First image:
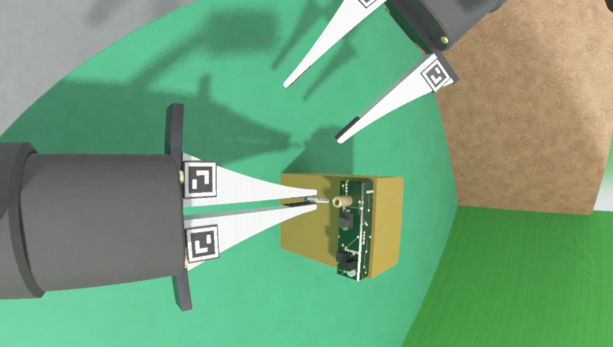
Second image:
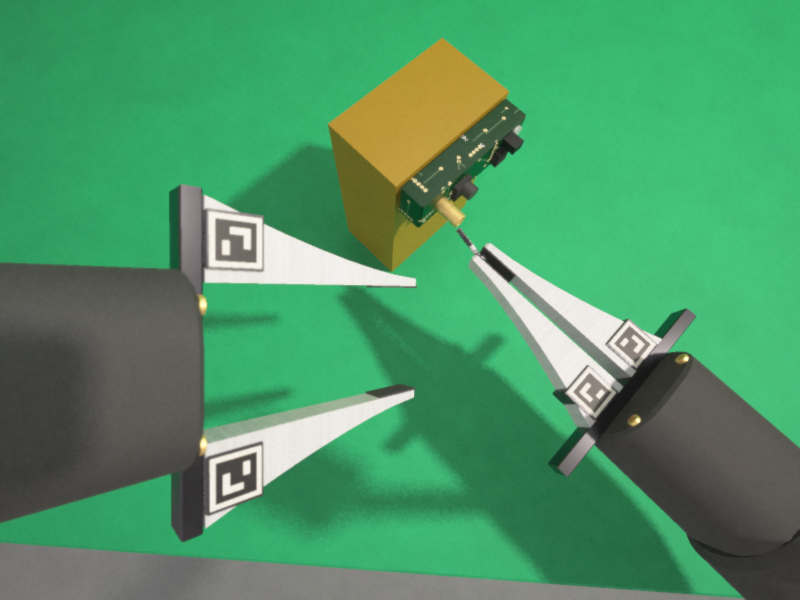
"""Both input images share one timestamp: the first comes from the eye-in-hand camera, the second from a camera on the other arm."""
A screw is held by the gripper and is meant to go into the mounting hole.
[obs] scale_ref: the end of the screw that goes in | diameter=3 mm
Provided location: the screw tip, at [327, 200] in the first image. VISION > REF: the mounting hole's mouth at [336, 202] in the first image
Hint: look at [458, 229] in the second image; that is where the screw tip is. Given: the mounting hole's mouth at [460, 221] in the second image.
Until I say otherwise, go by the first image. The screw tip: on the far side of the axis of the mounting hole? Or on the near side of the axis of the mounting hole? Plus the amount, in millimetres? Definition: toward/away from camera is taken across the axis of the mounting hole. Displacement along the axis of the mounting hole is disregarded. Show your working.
The first image: tip at [327, 200], mounting hole at [336, 202]
The second image: tip at [458, 229], mounting hole at [460, 221]
Let g be the gap along the axis, d the offset away from the first image's camera, and s the offset downward in the first image
s ≈ -1.6 mm
In the first image it looks 5.8 mm out along the axis: 0.64 g + 0.77 d + 0.01 s = 5.8
In the second image it looks 1.7 mm out along the axis: 0.98 g + 0.19 d + 0.05 s = 1.7
Solving: g = 0.4 mm, d = 7.2 mm
Answer: 7.2 mm to the far side
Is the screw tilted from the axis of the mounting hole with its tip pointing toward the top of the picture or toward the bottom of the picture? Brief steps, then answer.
Tip at [327, 200]
20 mm back along its center line: [306, 198]
If it were straight, that would be at [307, 203]
The difference has a component of 5.1 px toward the top of the picture
At about 1.55 px/mm, that's 5.1 / 1.55 = 3.3 mm
Its rear end leans asin(3.3 / 20) = 9° that way, so its tip points toward the bottom of the picture
Answer: down
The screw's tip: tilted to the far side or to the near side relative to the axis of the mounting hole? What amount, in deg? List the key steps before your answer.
Tip at [327, 200]
20 mm back along its center line: [306, 198]
If it were straight, that would be at [307, 203]
The difference has a component of 0.6 px to the far side
At about 1.07 px/mm, that's 0.6 / 1.07 = 0.6 mm
Its rear end leans asin(0.6 / 20) = 2° that way, so its tip points to the near side
Answer: 2° to the near side
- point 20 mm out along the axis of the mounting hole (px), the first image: [315, 204]
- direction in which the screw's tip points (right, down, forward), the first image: [0.75, 0.14, 0.65]
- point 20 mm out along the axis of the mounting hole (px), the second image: [491, 249]
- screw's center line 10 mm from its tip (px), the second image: [470, 245]
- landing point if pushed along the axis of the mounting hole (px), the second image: [457, 228]
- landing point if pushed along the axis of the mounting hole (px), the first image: [327, 200]
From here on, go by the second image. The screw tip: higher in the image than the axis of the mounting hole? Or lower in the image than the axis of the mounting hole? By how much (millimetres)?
3.4 mm lower
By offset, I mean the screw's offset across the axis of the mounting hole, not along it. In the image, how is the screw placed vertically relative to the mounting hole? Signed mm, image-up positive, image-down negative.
-3.4 mm
